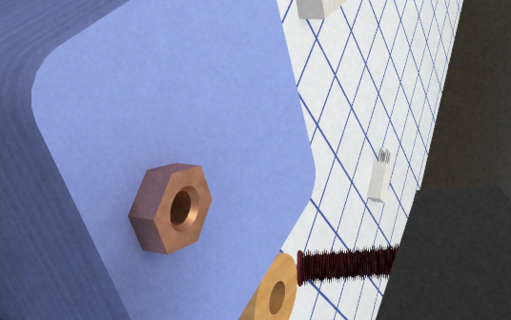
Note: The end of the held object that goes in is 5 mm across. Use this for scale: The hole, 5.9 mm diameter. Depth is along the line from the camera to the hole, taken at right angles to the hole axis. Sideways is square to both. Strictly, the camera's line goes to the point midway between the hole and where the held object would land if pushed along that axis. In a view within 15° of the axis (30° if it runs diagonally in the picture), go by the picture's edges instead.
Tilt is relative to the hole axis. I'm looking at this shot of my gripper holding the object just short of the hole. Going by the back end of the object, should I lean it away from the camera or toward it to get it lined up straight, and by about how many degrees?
Toward the camera, 22°
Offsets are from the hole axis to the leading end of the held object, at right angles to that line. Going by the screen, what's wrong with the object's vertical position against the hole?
It's low
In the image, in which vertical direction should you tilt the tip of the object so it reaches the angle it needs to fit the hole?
Up
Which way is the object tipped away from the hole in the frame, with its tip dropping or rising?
dropping
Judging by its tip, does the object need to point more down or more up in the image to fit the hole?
up
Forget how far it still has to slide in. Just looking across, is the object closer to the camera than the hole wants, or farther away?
closer
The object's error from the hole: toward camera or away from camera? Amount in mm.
Toward camera, 13.5 mm.
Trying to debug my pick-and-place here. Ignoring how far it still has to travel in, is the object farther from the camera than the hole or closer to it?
Closer
